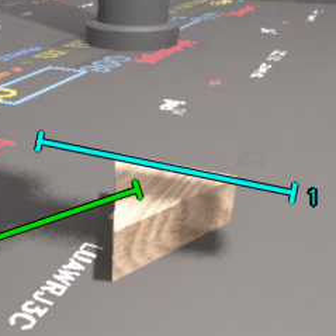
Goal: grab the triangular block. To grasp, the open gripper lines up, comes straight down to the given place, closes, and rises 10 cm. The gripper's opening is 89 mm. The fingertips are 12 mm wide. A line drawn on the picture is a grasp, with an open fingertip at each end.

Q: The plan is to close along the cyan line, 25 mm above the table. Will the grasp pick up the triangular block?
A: No
